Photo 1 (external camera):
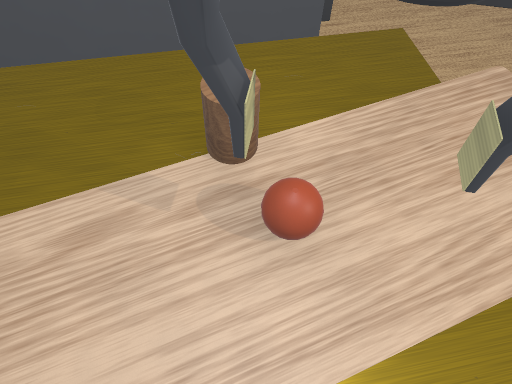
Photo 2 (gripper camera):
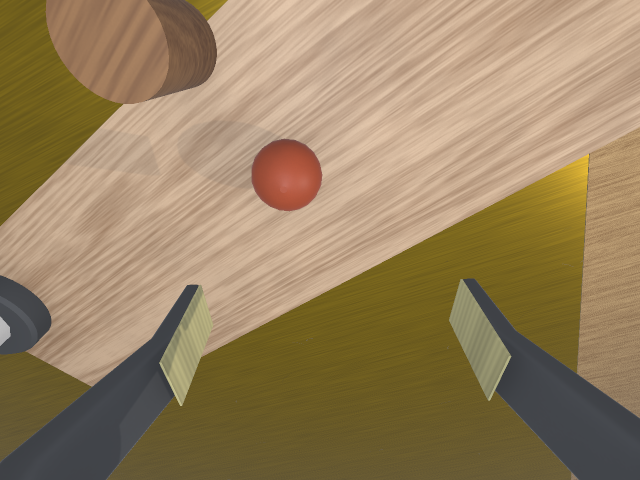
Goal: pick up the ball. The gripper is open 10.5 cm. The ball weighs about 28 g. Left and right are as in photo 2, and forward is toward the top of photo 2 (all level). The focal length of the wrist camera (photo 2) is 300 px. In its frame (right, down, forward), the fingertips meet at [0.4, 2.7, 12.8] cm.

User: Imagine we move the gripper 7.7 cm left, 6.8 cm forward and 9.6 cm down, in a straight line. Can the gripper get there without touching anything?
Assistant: Yes.

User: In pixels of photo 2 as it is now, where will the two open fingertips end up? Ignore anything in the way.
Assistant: [104, 101] and [285, 95]
